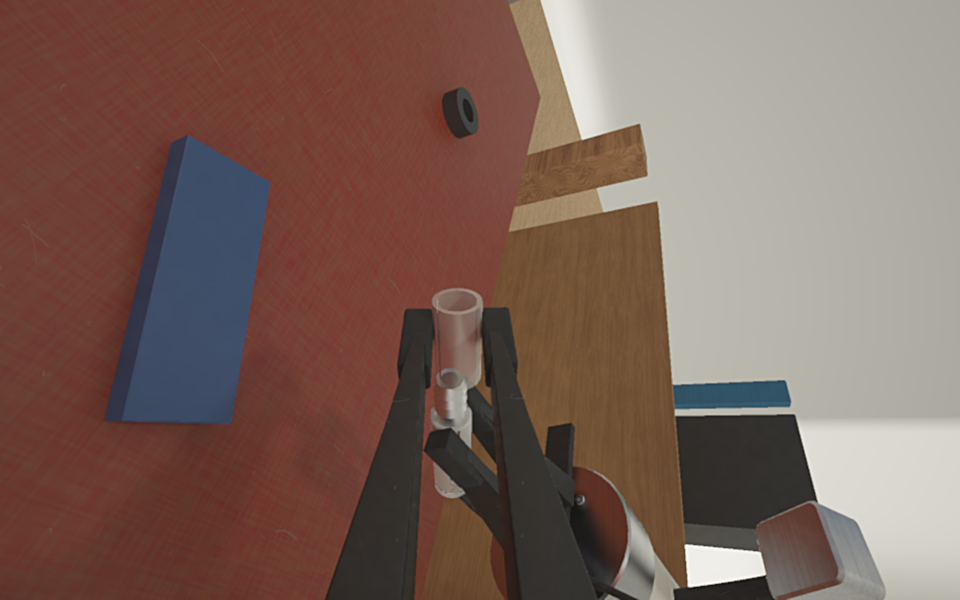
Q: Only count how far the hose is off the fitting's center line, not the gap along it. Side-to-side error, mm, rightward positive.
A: 3.2 mm
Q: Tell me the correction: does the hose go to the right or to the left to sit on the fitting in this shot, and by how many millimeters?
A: To the left, 3.2 millimeters
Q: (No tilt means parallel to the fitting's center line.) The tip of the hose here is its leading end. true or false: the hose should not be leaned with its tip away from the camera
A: false
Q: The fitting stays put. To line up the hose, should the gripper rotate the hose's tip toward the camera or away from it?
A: Rotate the tip 9° away from the camera.
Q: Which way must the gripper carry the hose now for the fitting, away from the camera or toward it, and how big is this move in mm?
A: Away from the camera, 1.8 mm.
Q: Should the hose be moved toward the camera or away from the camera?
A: away from the camera
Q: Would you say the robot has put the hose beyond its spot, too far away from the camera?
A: No
